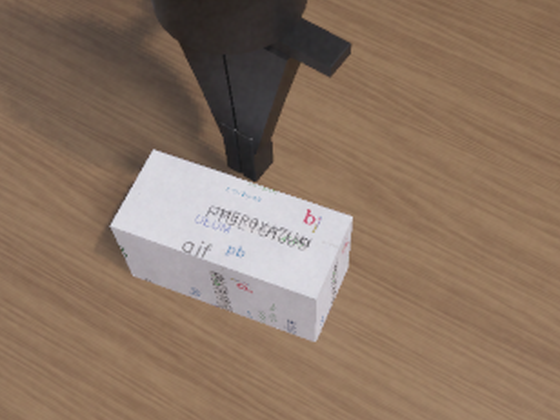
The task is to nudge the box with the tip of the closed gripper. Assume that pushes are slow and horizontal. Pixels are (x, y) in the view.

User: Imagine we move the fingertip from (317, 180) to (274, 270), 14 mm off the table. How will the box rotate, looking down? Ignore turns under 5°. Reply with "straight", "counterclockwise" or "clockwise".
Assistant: clockwise

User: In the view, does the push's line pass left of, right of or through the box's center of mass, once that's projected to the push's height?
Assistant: Right of it

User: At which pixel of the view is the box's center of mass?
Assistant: (236, 248)

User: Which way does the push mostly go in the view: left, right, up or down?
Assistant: down
